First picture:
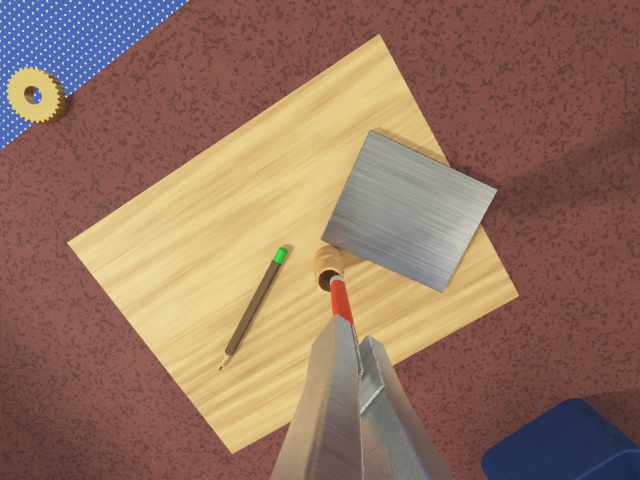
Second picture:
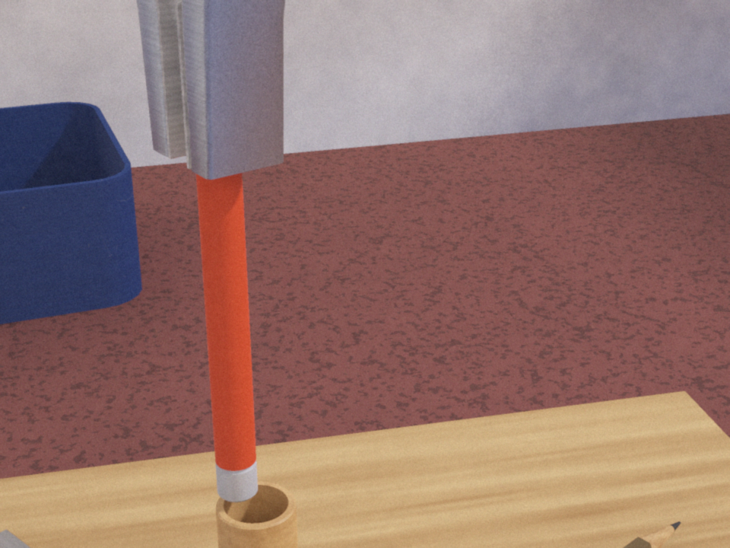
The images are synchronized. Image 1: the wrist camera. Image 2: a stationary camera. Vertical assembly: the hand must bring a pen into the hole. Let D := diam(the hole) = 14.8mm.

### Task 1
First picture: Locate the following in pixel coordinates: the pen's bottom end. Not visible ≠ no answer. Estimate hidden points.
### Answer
(336, 281)
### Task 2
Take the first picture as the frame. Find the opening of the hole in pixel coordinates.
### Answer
(329, 280)
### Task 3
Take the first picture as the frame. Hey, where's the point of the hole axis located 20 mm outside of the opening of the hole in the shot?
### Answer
(330, 291)
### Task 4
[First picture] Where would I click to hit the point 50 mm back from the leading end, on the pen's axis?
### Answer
(342, 314)
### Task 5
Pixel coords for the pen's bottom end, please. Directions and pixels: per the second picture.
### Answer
(237, 493)
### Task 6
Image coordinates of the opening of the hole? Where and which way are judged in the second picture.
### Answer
(256, 503)
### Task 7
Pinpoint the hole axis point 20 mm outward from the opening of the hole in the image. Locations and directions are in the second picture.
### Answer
(252, 428)
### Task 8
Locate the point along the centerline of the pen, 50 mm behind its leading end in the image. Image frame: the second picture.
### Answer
(226, 295)
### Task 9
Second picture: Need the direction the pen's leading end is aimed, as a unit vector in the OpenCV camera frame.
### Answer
[0.00, 0.91, 0.41]
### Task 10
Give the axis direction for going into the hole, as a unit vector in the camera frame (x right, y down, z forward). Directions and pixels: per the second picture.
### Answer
[0.00, 0.91, 0.41]
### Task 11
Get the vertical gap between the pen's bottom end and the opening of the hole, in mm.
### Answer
1.8 mm
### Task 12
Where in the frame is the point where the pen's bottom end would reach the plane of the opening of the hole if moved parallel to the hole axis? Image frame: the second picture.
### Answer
(238, 499)
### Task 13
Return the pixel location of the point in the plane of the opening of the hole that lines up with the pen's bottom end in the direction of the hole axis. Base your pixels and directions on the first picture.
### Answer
(336, 280)
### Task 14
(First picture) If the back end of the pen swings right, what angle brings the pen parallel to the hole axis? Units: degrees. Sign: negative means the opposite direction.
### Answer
0
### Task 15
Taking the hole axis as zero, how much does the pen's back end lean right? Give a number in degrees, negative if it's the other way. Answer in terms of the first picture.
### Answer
0
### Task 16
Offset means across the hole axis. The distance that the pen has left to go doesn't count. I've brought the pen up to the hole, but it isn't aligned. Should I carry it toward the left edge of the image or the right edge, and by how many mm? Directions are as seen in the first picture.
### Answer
The left edge, 4.4 mm
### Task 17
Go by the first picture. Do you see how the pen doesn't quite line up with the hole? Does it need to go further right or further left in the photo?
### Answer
It needs to go further left.
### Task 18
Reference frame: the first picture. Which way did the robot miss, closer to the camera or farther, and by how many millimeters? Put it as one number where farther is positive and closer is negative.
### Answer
+0.6 mm
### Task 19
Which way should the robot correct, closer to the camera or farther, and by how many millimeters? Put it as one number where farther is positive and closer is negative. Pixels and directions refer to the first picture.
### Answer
-0.6 mm
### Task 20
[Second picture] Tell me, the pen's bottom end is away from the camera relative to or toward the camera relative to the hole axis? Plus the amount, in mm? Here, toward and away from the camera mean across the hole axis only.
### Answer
Away, 2.0 mm
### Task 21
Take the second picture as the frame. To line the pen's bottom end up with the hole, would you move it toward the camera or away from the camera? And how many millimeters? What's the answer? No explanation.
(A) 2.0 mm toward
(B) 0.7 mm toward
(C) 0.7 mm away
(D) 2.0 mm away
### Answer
A
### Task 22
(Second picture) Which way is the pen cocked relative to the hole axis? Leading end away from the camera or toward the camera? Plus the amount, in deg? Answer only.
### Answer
0°
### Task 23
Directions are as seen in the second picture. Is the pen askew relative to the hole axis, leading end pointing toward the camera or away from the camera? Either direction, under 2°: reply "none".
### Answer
none
